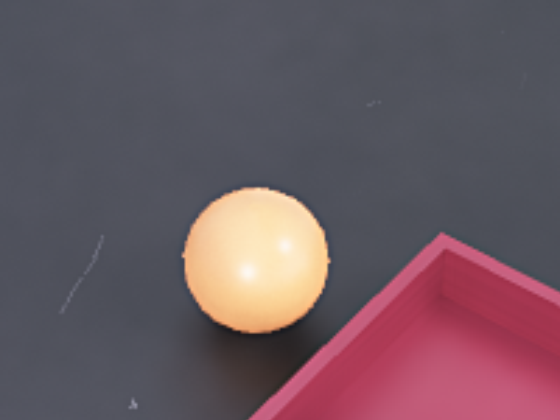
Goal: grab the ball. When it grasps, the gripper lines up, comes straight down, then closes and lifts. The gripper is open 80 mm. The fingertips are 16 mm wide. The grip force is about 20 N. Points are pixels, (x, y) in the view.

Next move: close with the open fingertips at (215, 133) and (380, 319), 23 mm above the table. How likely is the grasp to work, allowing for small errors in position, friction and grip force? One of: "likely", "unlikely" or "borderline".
borderline
